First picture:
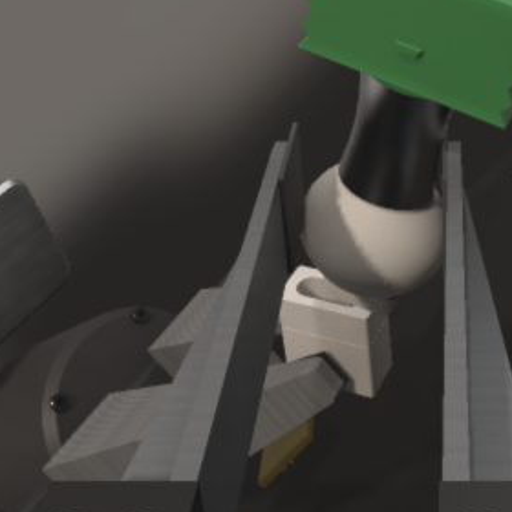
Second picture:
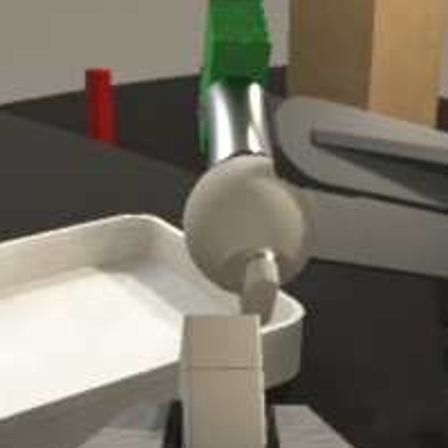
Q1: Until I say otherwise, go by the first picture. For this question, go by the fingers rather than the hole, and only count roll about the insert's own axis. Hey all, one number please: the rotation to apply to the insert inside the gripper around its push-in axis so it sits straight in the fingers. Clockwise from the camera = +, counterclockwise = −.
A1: -20°
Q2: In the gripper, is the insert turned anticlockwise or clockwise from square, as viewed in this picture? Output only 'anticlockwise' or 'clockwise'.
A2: clockwise
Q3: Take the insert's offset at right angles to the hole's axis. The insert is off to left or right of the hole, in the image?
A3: Right
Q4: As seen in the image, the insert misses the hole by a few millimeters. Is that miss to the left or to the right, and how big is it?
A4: To the right, 5.5 mm
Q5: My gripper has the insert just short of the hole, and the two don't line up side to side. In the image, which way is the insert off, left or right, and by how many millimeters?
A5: Right, 5.5 mm
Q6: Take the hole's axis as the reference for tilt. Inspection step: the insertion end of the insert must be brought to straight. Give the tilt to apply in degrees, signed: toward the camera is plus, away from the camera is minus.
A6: 6°
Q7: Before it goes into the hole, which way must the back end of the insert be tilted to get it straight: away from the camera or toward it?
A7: The back end must be tilted 6° away from the camera.
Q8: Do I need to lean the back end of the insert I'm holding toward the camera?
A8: No.
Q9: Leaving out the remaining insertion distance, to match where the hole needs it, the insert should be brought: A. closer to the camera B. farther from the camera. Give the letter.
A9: B
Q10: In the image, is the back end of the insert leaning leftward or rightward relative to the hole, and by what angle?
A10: Rightward, 13°
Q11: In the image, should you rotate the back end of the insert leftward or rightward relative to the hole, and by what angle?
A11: Leftward, 13°
